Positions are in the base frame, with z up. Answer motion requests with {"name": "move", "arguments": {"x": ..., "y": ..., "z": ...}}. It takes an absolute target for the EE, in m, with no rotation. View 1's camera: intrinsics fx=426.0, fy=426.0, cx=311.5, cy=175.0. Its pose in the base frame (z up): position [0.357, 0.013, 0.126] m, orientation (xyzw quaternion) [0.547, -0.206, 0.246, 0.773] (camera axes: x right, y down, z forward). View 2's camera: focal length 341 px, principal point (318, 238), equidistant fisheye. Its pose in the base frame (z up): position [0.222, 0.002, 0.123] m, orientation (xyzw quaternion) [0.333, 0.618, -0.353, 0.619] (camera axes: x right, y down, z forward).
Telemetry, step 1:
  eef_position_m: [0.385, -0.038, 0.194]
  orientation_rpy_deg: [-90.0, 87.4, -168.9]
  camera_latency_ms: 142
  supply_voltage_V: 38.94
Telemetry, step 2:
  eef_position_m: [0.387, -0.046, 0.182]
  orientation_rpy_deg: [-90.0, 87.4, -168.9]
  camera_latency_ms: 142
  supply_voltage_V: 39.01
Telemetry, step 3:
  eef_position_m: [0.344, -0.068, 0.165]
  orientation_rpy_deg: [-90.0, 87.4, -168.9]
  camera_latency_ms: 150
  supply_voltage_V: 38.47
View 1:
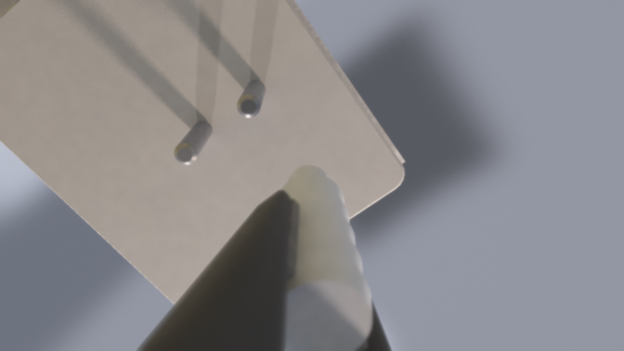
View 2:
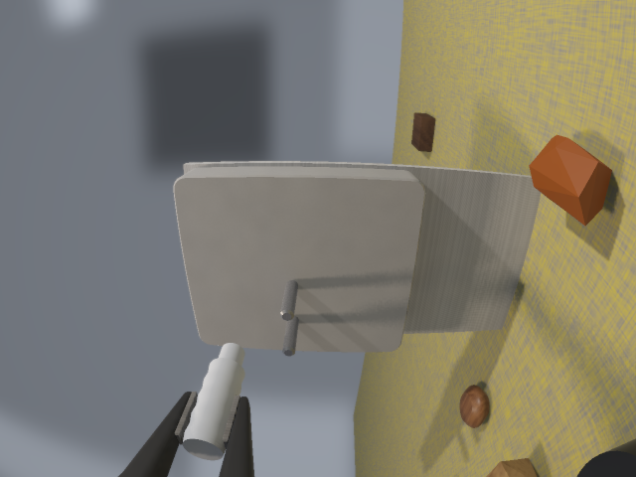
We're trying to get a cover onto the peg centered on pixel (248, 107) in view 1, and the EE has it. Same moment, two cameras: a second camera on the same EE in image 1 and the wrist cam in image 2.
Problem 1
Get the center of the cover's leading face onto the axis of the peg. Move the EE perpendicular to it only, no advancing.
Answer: {"name": "move", "arguments": {"x": 0.344, "y": -0.068, "z": 0.139}}
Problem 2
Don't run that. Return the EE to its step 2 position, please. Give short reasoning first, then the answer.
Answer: Now at [0.344, -0.068, 0.165]
Move by [0.043, 0.022, 0.017]
x: 0.344 + 0.043 = 0.387
y: -0.068 + 0.022 = -0.046
z: 0.165 + 0.017 = 0.182
Final answer: {"name": "move", "arguments": {"x": 0.387, "y": -0.046, "z": 0.182}}
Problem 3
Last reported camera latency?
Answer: 150 ms
